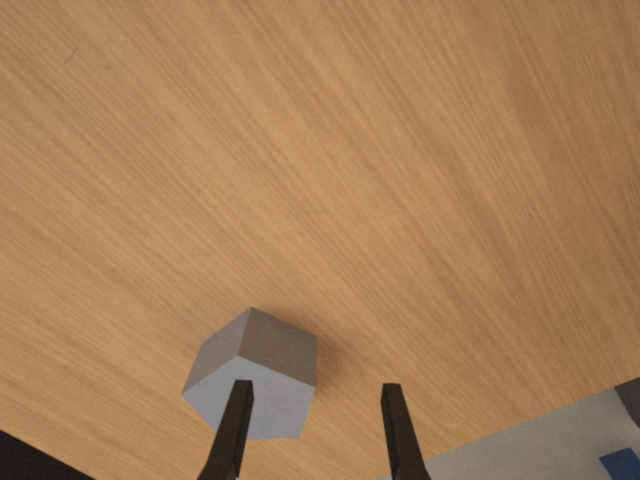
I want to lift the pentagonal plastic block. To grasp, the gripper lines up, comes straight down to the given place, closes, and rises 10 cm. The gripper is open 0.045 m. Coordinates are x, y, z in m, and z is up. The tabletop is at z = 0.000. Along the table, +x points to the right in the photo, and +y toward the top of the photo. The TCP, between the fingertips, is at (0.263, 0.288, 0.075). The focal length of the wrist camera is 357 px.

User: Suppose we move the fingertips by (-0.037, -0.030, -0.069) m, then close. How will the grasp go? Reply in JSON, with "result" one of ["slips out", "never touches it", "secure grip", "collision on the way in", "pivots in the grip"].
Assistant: {"result": "slips out"}

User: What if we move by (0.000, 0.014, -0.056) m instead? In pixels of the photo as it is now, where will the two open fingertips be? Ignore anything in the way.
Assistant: (271, 268) and (367, 270)

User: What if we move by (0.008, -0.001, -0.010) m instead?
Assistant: (280, 367) and (399, 370)

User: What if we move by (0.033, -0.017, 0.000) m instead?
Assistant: (345, 421) and (466, 423)

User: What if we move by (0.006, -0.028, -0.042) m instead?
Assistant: (285, 355) and (376, 357)

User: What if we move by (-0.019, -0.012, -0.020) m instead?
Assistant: (218, 367) and (326, 369)

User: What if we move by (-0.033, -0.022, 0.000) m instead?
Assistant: (172, 426) and (290, 429)

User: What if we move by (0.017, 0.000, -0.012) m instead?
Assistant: (303, 363) and (422, 366)

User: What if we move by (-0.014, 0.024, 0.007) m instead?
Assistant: (195, 354) and (344, 357)
